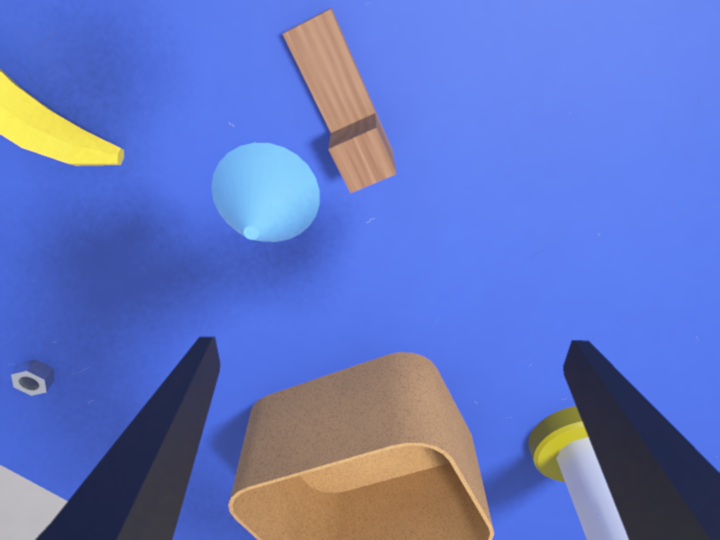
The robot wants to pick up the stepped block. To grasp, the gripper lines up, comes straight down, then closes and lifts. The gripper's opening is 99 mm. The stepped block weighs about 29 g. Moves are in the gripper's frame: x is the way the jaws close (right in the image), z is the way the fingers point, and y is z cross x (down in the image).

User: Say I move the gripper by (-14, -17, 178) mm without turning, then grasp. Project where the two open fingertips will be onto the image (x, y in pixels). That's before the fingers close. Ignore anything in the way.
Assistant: (266, 112) and (439, 114)

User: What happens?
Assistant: A finger catches its edge, and pushes it aside.

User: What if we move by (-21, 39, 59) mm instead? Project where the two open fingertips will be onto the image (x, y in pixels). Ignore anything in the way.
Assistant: (215, 322) and (446, 324)

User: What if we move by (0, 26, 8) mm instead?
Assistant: (235, 393) and (539, 396)
